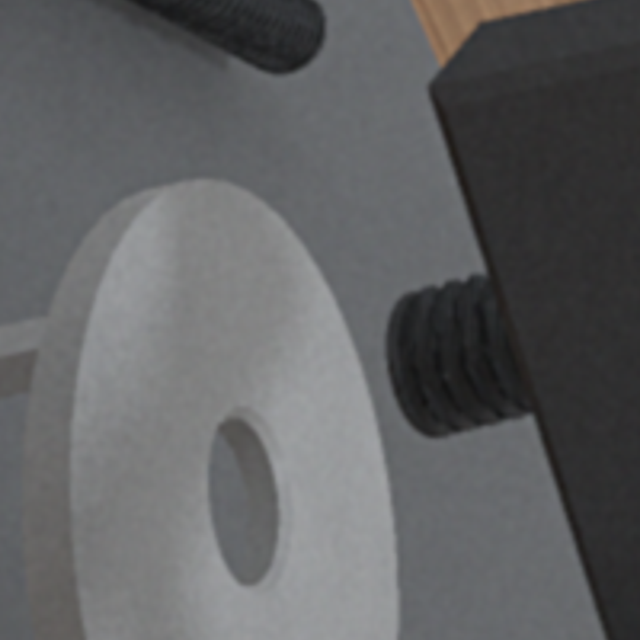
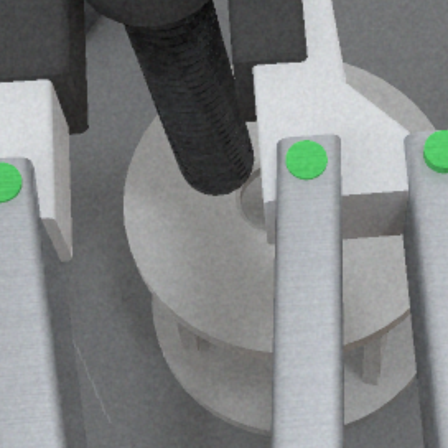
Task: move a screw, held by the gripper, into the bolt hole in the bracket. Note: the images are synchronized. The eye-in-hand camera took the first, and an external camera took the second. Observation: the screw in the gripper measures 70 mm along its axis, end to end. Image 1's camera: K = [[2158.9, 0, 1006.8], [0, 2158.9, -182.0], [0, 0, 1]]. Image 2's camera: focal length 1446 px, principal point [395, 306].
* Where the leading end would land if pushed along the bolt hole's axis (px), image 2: [225, 213]
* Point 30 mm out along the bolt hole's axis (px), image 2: [272, 104]
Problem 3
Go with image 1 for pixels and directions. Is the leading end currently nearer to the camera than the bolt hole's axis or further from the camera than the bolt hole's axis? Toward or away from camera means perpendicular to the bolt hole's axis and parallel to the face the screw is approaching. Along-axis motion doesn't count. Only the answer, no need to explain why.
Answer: Nearer
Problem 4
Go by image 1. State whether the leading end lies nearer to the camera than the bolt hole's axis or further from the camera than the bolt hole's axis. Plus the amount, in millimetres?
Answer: 6.3 mm nearer
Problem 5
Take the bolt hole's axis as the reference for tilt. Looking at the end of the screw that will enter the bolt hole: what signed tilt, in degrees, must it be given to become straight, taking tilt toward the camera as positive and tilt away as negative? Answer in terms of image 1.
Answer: 5.5°
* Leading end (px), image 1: [420, 365]
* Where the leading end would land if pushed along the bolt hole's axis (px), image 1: [203, 414]
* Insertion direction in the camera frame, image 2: [-0.04, 0.39, 0.92]
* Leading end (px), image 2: [217, 162]
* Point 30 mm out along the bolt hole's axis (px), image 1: [608, 419]
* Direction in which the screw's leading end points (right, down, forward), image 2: [0.02, 0.31, 0.95]
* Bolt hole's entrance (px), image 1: [251, 499]
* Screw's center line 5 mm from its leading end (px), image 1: [478, 350]
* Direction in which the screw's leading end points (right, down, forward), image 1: [-0.95, 0.27, 0.14]
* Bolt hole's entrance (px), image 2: [279, 195]
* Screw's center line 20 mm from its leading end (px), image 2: [199, 106]
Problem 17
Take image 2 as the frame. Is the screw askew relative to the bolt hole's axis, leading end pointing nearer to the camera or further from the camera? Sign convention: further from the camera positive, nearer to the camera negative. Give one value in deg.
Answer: 4.2
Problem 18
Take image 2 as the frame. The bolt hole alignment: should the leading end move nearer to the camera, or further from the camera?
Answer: Further
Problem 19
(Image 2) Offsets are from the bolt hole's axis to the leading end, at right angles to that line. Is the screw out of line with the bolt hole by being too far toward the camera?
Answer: Yes
